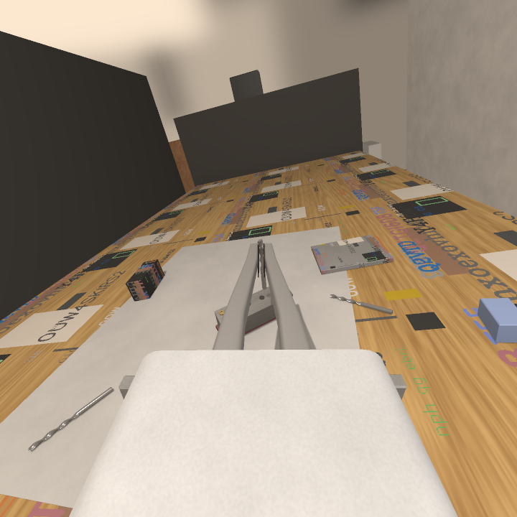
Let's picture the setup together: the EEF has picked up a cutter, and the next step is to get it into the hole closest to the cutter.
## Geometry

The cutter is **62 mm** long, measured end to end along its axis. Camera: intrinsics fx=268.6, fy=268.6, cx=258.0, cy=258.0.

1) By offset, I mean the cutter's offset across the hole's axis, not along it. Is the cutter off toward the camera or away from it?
away

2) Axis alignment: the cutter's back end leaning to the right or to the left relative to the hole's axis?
left

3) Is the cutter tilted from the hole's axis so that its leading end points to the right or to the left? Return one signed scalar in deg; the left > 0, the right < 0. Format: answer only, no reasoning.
-3

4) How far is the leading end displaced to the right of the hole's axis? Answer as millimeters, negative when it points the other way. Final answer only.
+2.5
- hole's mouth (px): (261, 297)
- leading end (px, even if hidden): (264, 288)
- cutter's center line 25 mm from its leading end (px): (262, 271)
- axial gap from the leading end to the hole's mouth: 13.1 mm
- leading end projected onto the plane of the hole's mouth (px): (264, 295)
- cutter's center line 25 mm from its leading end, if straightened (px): (264, 271)
